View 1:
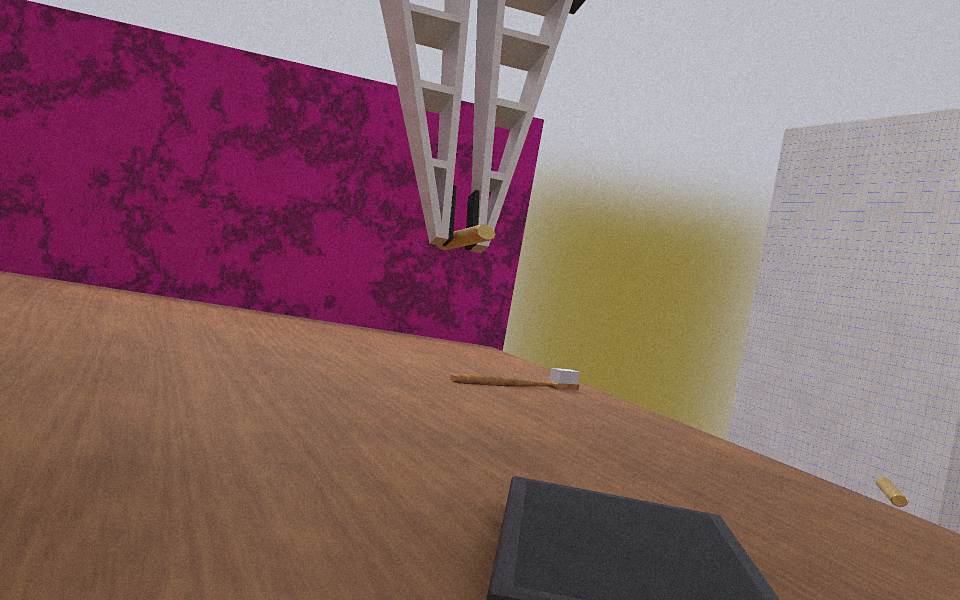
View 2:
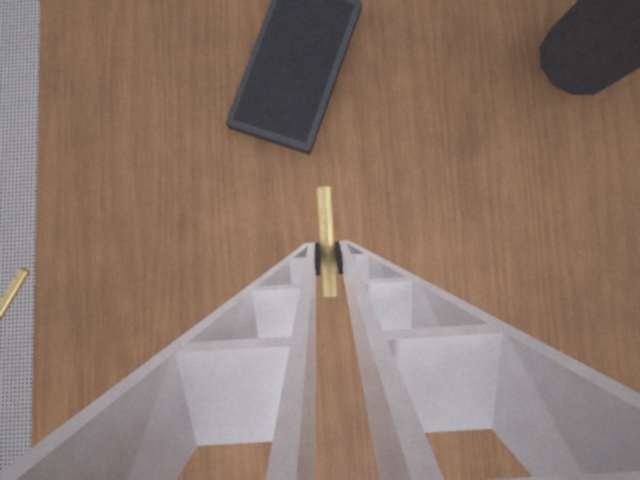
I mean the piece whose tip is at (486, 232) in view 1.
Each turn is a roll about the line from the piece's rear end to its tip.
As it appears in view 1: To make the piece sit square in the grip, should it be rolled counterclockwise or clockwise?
Counterclockwise

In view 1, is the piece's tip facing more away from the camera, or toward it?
Toward
